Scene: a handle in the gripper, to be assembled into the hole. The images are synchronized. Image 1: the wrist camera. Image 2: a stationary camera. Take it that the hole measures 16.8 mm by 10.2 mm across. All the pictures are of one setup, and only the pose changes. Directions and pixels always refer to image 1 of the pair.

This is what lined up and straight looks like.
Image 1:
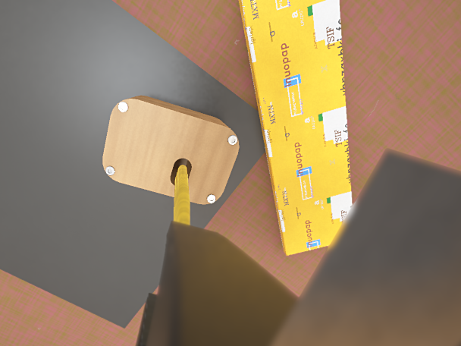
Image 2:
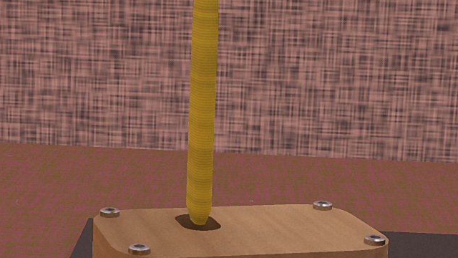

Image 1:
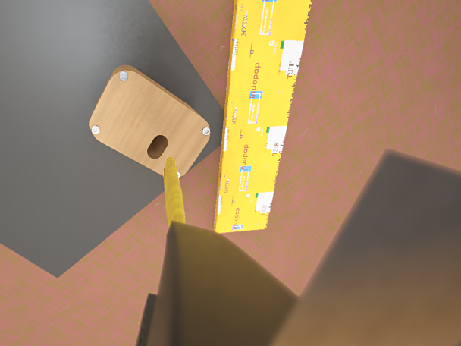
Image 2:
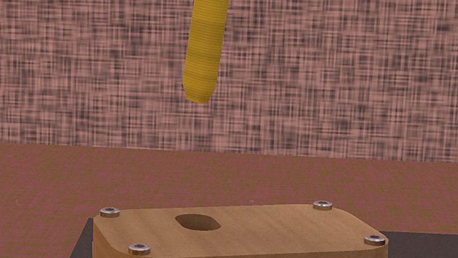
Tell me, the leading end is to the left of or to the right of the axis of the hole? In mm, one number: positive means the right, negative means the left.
+2.8

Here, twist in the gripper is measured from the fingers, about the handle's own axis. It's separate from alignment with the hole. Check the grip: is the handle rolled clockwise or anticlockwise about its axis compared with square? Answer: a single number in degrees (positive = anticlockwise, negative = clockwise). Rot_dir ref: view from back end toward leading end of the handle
0

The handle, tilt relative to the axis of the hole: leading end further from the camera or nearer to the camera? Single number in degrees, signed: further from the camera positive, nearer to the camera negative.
+5

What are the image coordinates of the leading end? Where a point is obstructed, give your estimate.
(168, 164)

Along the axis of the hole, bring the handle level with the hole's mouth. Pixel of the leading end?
(161, 146)

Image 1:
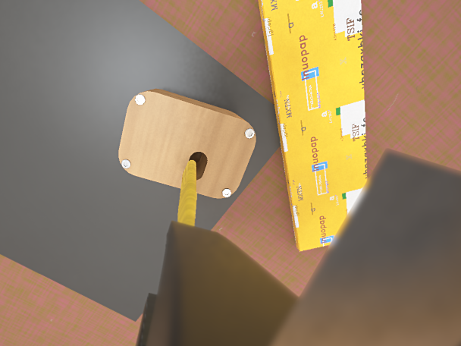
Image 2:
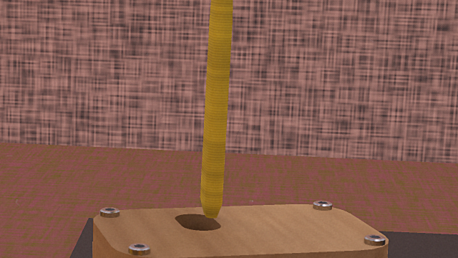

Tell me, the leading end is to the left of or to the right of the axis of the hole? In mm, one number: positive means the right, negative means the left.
-4.0

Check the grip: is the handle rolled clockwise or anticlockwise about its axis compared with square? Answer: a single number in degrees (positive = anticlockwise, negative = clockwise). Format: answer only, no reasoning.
-7

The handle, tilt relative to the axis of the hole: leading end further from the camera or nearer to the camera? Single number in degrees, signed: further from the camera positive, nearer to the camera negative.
-1

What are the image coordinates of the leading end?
(189, 167)

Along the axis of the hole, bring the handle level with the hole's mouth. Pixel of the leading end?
(189, 166)

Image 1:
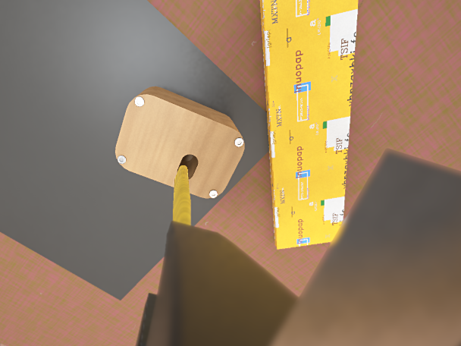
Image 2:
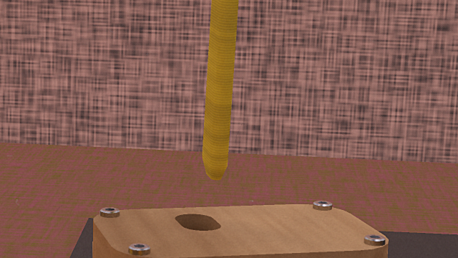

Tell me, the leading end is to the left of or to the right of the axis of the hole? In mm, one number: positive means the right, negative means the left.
-3.7

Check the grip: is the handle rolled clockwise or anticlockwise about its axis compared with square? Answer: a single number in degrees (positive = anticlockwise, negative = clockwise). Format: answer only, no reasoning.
-5

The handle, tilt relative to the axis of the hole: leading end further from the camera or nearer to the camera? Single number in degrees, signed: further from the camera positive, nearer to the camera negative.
+5

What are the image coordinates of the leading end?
(180, 172)

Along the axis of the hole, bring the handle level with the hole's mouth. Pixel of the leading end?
(181, 165)
